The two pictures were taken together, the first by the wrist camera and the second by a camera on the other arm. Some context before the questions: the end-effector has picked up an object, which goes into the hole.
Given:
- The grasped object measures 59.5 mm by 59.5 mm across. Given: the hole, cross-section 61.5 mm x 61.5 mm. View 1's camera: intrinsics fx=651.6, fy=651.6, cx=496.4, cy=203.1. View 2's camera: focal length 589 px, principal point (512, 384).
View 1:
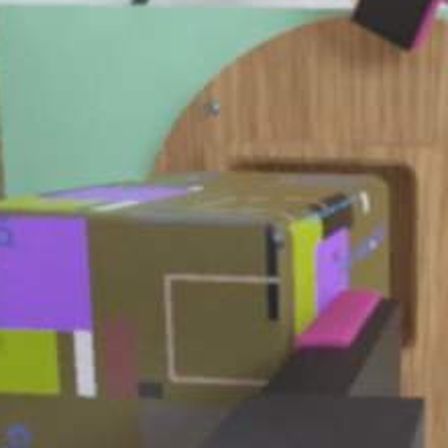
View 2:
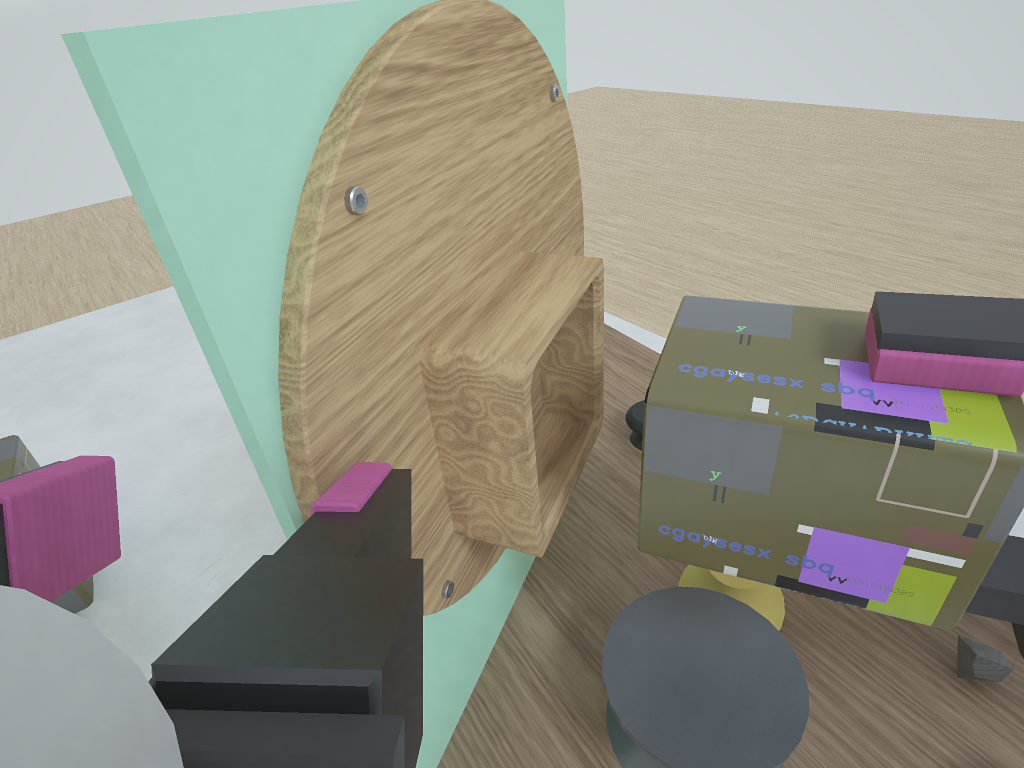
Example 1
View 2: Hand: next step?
It's lined up and straight, so slide it straight in.
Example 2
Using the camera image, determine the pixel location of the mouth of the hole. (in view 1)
(317, 258)
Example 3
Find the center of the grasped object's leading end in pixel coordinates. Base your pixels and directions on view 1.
(284, 278)
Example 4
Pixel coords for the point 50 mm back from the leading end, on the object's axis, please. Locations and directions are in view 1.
(195, 337)
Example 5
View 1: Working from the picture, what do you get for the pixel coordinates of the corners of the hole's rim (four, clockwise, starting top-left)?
(222, 161), (412, 166), (411, 352), (228, 345)
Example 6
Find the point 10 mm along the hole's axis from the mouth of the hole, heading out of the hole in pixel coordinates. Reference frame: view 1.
(307, 264)
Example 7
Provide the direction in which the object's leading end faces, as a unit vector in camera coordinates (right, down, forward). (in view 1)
[0.05, -0.13, 0.99]
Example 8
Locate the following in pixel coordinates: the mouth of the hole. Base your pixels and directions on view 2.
(572, 403)
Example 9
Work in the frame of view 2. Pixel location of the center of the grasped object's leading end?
(661, 419)
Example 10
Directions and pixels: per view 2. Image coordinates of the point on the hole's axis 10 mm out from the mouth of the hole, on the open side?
(602, 408)
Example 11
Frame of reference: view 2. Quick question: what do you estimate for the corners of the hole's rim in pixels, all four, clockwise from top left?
(598, 277), (599, 421), (545, 537), (532, 375)
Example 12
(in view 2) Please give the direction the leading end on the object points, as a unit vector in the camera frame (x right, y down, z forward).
[-0.92, -0.15, 0.37]
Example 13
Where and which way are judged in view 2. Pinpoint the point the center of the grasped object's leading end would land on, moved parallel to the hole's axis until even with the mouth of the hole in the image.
(572, 404)
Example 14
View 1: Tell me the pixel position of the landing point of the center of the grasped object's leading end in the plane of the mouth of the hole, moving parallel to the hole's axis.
(317, 256)
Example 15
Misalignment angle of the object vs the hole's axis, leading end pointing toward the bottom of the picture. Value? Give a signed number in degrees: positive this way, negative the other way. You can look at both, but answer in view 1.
0
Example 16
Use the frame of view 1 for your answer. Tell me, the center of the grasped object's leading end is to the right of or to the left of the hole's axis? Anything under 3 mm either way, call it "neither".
neither
